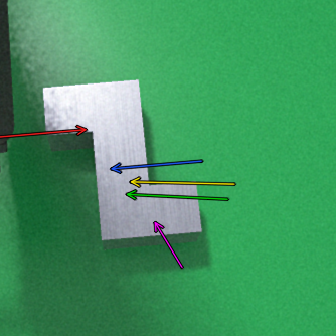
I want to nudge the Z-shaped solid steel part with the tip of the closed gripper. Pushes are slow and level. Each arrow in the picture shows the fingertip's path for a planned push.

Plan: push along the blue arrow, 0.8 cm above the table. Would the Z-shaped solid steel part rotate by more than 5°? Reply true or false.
false
